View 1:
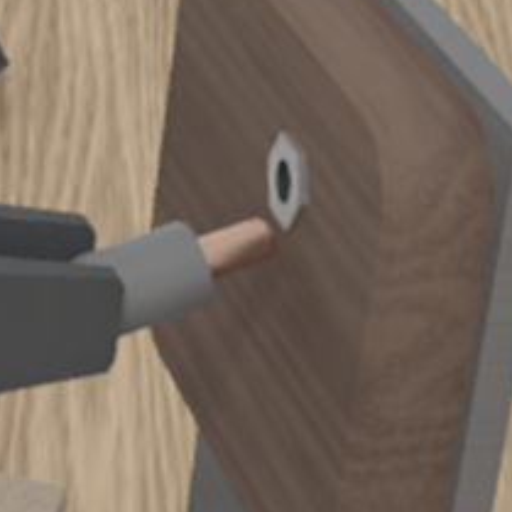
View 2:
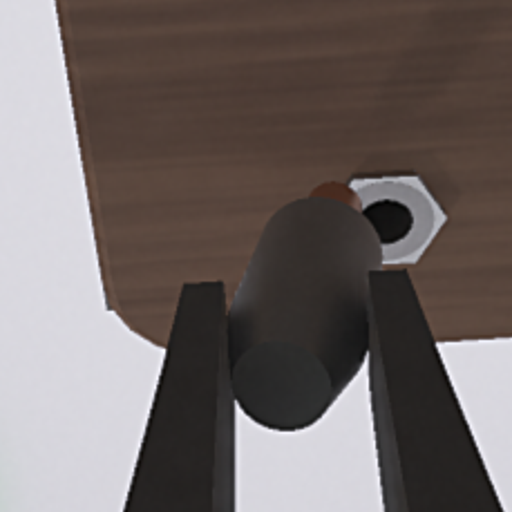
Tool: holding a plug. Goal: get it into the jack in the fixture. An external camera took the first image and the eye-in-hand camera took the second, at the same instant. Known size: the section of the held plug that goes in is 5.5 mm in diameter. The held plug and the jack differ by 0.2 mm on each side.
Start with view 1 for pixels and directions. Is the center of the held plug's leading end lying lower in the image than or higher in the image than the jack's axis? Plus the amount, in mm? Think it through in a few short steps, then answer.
Leading end at [268, 236], jack at [283, 181]
Gap along the axis ≈ 3.2 mm
Pushed straight in, it lands at [291, 235]
Its miss has a component of 54.7 px down in the image
Scale that way ≈ 7.92 px/mm
Offset = 54.7 / 7.92 = 6.9 mm
Answer: 6.9 mm lower

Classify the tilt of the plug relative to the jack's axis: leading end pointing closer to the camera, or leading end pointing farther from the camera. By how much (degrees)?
4 degrees farther

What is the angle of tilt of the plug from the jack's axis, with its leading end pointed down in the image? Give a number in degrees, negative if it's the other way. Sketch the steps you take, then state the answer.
Leading end at [268, 236]
10 mm back along its center line: [198, 261]
If it were straight, that would be at [192, 238]
The difference has a component of 23.1 px down in the image
At about 8.04 px/mm, that's 23.1 / 8.04 = 2.9 mm
Its back end leans asin(2.9 / 10) = 17° that way, so its leading end points up in the image
Answer: -17

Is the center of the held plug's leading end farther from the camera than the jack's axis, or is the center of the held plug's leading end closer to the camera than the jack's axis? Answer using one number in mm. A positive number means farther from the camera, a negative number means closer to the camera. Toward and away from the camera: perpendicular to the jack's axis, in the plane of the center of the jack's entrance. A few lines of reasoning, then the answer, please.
View 1: leading end at [268, 236], jack at [283, 181]
View 2: leading end at [335, 204], jack at [385, 222]
Let g be the gap along the axis, d the offset away from view 1's camera, and s the offset downward in view 1
s ≈ 6.9 mm
In view 1 it looks 2.2 mm out along the axis: 0.94 g + 0.34 d = 2.2
In view 2 it looks -4.5 mm across the axis (right is positive): 0.94 d - 0.34 s = -4.5
Solving: g = 3.2 mm, d = -2.3 mm
Answer: -2.3
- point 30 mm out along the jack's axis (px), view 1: [58, 185]
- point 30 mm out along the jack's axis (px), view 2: [428, 458]
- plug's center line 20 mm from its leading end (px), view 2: [305, 305]
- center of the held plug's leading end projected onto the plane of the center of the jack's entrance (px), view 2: [333, 185]

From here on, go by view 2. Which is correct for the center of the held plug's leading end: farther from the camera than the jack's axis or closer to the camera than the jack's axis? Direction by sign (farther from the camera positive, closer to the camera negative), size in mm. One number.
-5.6

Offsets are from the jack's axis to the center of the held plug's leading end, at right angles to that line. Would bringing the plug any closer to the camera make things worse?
Yes
